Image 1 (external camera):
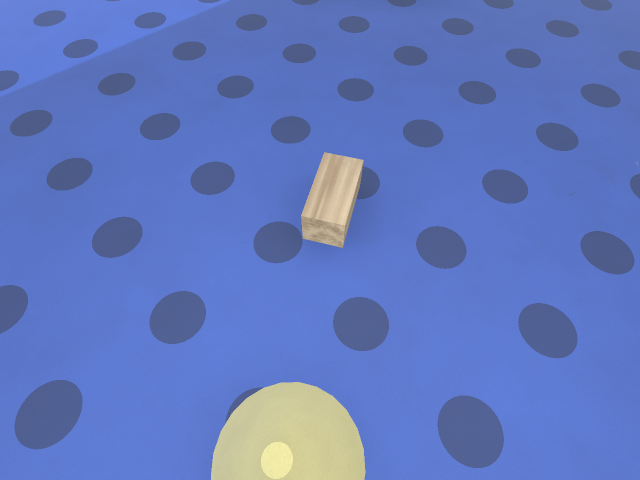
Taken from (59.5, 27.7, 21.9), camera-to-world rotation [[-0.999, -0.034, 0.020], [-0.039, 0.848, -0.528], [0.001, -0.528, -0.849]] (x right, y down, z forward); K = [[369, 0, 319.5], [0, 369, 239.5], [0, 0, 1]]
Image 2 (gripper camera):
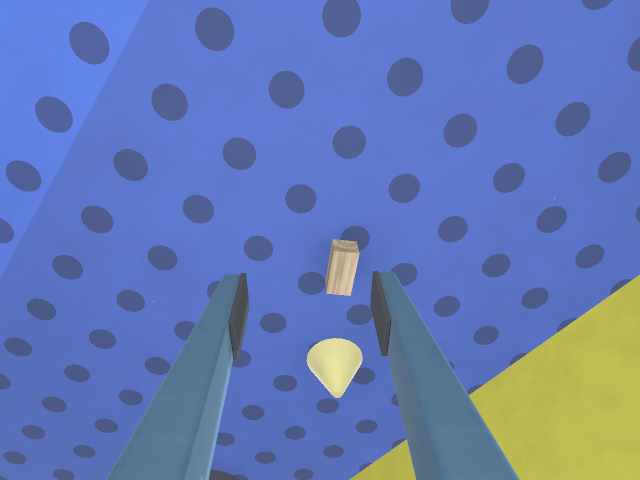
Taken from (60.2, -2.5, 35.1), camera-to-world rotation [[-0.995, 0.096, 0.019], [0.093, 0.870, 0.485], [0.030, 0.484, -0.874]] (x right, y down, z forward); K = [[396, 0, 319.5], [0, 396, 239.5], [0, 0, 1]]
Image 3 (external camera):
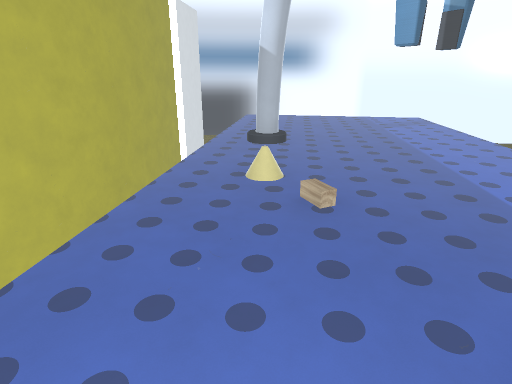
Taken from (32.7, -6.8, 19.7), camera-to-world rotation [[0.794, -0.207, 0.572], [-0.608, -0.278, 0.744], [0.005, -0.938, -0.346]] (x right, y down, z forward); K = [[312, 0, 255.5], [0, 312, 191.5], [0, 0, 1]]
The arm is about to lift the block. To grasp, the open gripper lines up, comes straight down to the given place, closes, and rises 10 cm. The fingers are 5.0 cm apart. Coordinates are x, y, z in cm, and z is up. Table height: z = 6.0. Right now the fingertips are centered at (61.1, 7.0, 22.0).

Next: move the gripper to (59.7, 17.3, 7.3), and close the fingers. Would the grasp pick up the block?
Yes.

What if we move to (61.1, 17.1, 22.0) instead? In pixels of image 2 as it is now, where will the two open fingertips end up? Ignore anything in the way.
(282, 443) and (376, 441)

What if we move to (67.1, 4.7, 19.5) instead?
(107, 224) and (223, 223)
